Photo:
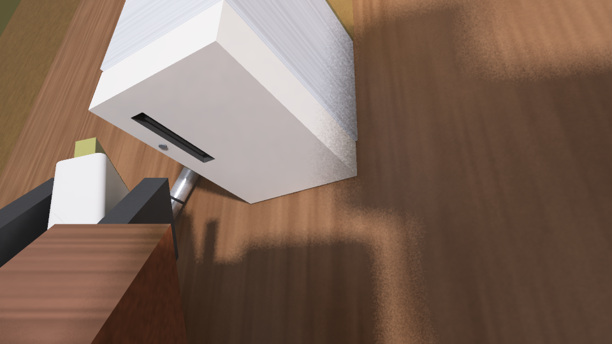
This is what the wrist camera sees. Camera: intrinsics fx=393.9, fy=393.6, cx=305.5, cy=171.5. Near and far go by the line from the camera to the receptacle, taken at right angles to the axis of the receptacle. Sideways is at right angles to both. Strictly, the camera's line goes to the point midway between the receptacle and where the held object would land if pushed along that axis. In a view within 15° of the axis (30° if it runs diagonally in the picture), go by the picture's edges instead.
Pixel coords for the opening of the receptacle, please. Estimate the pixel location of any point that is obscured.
(176, 140)
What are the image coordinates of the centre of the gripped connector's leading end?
(108, 173)
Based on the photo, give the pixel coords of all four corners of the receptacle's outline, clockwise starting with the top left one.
(130, 118), (142, 112), (215, 158), (203, 163)
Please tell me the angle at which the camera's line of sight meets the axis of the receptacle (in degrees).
58
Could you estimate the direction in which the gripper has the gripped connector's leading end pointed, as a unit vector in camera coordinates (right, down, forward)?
[-0.29, -0.74, 0.61]
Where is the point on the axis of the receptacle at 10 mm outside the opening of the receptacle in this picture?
(168, 175)
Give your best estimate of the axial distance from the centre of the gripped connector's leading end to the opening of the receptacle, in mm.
11.1
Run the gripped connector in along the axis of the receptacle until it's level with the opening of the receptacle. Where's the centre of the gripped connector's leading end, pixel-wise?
(120, 133)
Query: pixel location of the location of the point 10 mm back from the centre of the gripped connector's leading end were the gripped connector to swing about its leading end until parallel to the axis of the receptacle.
(96, 213)
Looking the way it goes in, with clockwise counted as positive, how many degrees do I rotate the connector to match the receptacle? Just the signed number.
-32
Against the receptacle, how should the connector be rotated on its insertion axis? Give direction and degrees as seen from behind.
Anticlockwise 32°
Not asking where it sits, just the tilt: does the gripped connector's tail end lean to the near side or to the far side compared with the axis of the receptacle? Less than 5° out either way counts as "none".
near side
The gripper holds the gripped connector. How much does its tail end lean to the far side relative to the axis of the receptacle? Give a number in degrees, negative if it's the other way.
-17
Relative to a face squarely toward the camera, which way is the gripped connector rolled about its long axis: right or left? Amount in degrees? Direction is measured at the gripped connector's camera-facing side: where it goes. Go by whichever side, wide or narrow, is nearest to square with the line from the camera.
22° left
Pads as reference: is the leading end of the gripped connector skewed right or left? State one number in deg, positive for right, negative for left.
-17
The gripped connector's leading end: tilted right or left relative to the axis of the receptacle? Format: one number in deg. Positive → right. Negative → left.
-12
